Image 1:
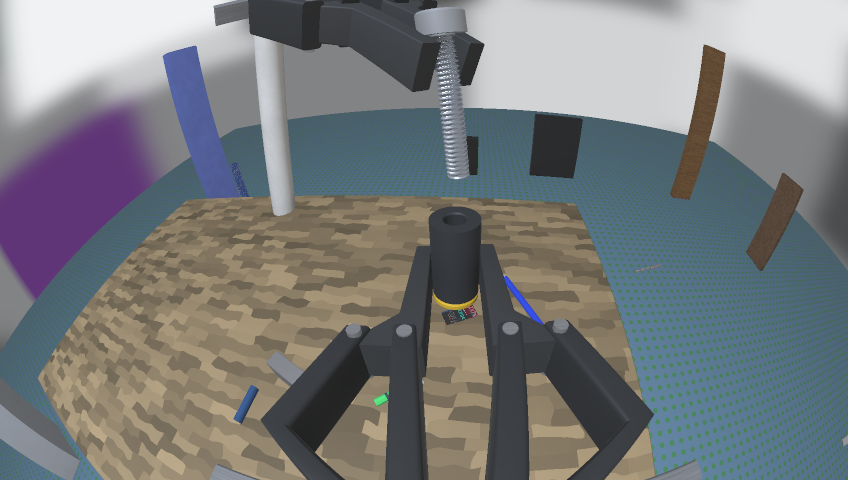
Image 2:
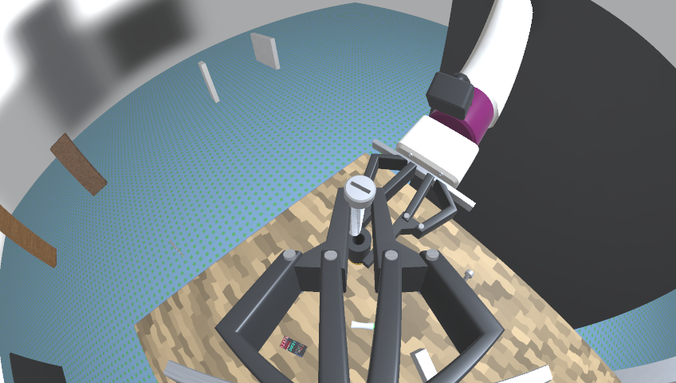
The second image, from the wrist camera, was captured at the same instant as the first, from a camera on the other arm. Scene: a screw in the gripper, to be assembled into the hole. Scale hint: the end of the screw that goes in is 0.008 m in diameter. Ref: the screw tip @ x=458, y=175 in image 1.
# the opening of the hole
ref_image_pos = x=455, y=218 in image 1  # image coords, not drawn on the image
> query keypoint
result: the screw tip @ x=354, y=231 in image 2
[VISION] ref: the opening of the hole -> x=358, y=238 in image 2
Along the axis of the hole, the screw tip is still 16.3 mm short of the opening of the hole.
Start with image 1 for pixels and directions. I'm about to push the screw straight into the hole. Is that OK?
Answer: No. Swing the screw's tail end 4 degrees to the right, pivoting on its leading end. Shift the screw 1.6 mm to the left and 1.9 mm toward the viewer. Then guide it straight in.

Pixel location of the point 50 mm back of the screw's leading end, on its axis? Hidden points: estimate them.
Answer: x=441, y=28

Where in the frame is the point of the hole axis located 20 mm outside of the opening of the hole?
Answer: x=453, y=167

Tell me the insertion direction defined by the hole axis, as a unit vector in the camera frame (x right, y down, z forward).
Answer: [0.07, 0.83, 0.55]

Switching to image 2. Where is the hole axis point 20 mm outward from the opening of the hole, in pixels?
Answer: x=358, y=228

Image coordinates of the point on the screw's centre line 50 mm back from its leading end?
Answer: x=359, y=193

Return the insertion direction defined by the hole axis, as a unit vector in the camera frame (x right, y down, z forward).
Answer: [0.08, 0.53, 0.85]

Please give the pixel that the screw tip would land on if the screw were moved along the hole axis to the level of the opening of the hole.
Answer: x=354, y=239

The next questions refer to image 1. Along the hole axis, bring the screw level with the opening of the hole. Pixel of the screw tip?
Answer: x=459, y=216

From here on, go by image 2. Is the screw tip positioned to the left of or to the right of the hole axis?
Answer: Left

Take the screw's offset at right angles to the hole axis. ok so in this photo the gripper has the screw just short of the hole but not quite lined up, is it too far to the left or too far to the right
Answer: too far to the left
